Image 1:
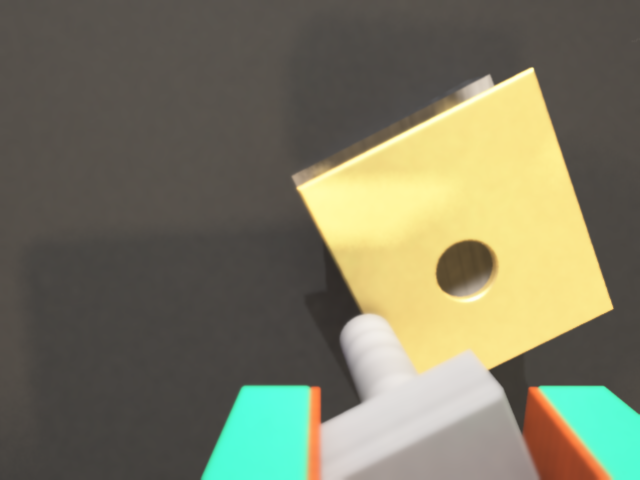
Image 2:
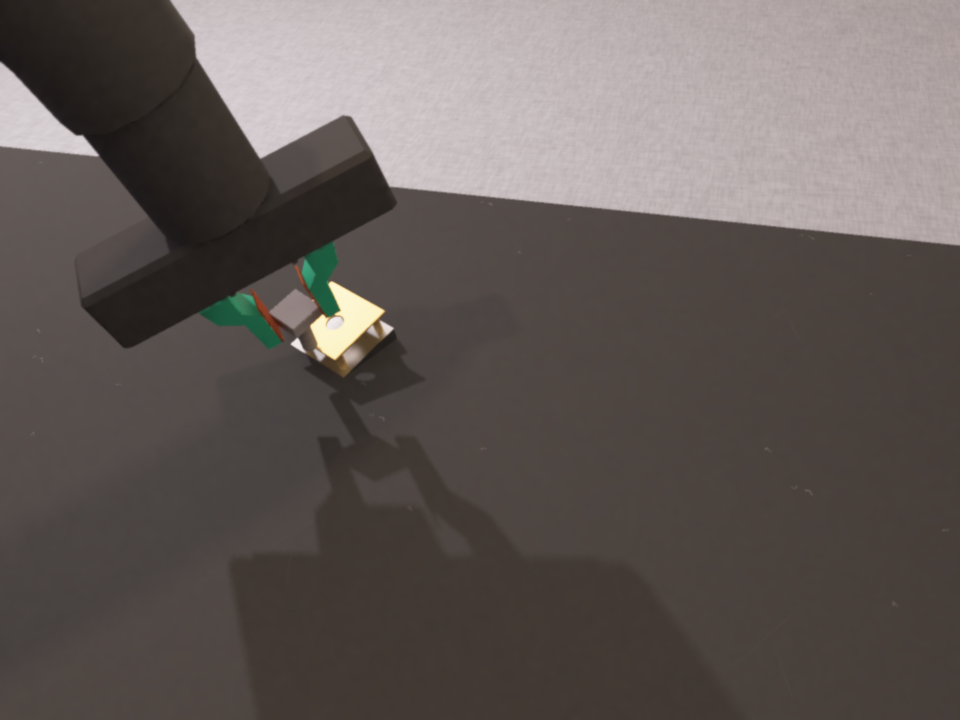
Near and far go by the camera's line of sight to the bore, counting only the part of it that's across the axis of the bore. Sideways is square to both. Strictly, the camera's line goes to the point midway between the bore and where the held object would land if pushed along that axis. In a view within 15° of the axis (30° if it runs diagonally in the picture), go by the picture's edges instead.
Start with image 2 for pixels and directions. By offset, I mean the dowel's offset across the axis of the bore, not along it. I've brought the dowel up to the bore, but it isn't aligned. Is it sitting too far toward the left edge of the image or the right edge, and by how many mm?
The left edge, 18.5 mm
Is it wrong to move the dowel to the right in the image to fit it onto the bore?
No
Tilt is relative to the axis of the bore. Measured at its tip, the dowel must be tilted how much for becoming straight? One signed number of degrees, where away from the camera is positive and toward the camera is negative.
-5°
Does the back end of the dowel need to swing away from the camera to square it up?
Yes
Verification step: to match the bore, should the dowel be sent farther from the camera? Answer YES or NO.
YES
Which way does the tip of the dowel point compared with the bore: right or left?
Left
